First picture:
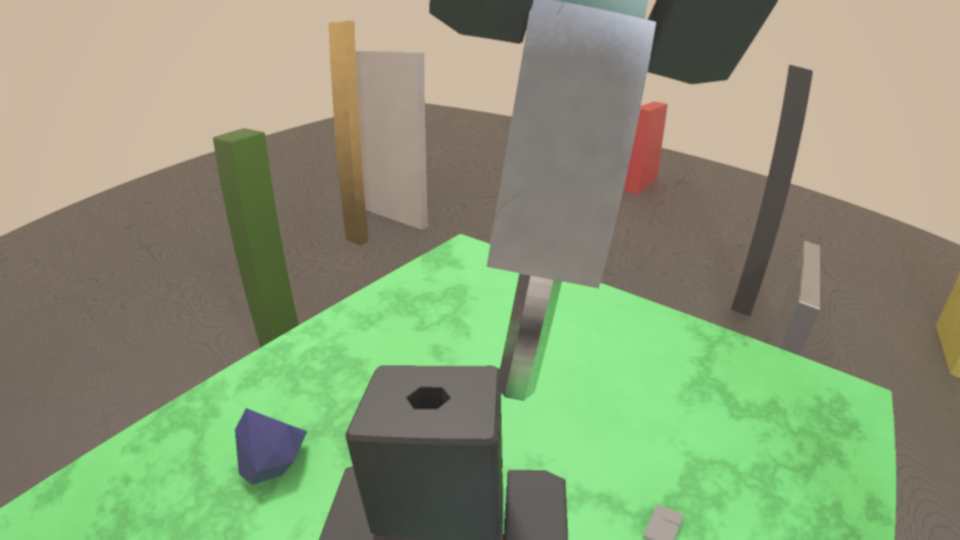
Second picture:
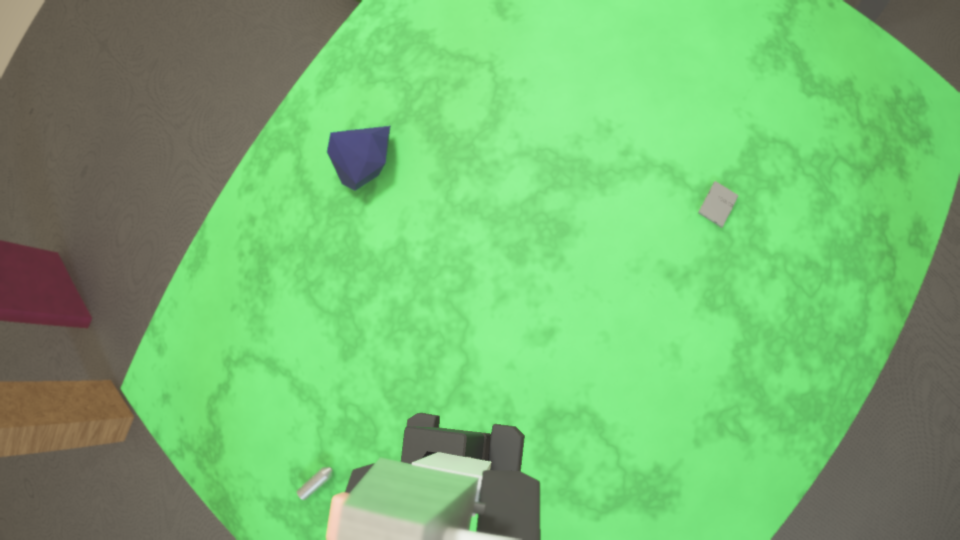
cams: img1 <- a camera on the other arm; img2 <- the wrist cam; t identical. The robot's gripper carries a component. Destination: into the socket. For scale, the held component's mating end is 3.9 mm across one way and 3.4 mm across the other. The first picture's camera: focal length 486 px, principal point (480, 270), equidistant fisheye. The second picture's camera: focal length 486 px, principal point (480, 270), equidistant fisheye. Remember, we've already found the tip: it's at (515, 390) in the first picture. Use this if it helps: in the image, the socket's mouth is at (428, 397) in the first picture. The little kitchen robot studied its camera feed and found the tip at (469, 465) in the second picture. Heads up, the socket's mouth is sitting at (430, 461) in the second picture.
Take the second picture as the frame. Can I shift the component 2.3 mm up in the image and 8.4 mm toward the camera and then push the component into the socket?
Not yet. That move goes the wrong way. Tilt the component's rear end 4 degrees up in the image and 11 degrees away from the camera, pivoting on its tip. Roll it 4 degrees counterclockwise, as seen from its rear end. Move the component 2.3 mm up in the image and 8.4 mm away from the camera. Then guide it straight in.
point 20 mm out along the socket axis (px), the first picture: (409, 199)
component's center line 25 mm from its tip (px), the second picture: (453, 480)
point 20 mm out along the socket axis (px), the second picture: (388, 466)
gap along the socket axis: 0.7 mm
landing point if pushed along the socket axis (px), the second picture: (470, 465)
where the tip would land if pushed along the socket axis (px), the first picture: (515, 395)
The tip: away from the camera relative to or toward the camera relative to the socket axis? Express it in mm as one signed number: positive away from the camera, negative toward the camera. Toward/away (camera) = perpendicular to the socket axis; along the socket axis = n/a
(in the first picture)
-0.6
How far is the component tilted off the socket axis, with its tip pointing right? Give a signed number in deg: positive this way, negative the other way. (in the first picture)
-11
